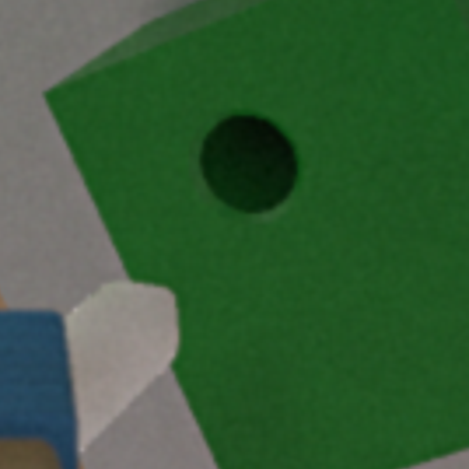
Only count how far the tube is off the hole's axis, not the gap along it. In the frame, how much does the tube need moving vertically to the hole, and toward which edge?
2.9 mm, toward the top edge
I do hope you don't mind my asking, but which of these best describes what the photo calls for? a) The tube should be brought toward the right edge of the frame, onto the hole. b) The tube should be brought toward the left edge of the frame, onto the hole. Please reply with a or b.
b
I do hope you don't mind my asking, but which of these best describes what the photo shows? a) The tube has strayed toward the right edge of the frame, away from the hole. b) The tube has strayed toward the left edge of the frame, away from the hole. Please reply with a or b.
a
